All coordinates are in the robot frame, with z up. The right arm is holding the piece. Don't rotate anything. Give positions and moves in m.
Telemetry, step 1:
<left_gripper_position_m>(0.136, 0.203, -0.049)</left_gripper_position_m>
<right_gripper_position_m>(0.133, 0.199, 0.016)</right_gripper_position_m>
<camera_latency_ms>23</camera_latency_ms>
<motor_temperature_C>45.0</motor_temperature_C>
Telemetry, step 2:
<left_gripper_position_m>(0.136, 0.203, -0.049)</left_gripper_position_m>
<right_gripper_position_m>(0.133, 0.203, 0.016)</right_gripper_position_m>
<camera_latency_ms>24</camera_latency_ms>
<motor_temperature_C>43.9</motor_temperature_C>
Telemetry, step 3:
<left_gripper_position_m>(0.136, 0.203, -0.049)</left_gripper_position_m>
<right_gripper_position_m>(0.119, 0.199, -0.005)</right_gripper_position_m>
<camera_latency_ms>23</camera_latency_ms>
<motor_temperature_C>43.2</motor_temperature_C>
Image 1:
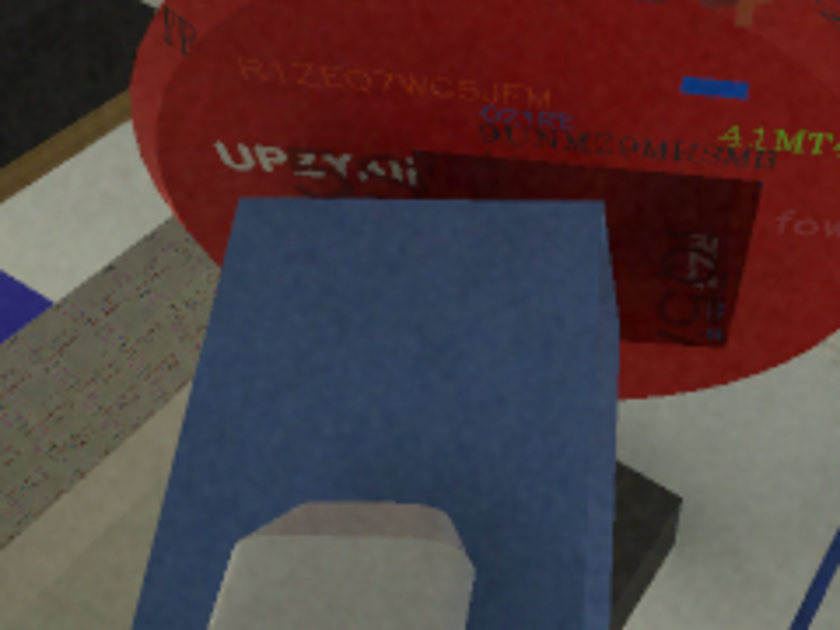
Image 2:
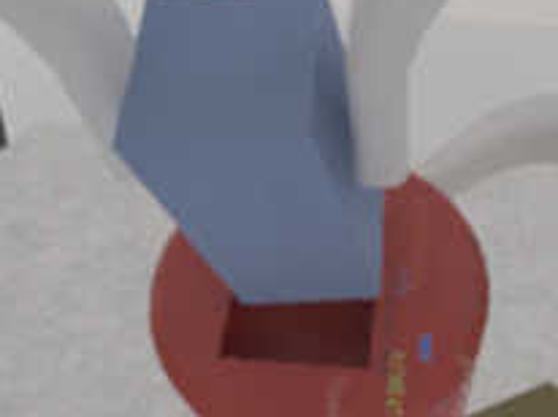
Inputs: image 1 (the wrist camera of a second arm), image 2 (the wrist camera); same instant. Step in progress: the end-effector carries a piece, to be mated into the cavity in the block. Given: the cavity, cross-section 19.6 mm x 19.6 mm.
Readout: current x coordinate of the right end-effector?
0.119 m
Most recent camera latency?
23 ms
